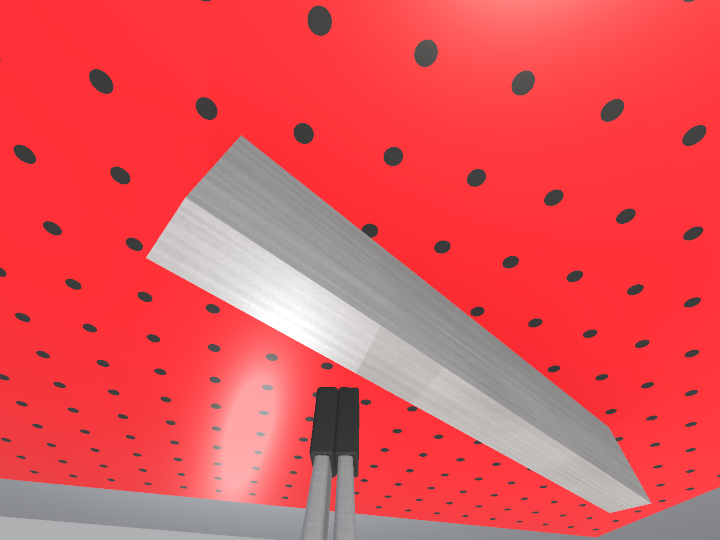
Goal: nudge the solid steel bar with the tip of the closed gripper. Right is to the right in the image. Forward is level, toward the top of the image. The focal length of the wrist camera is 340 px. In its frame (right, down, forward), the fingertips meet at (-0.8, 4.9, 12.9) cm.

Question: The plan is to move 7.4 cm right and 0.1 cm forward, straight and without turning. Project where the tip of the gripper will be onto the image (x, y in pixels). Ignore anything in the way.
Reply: (538, 401)

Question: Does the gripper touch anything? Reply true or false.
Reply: true
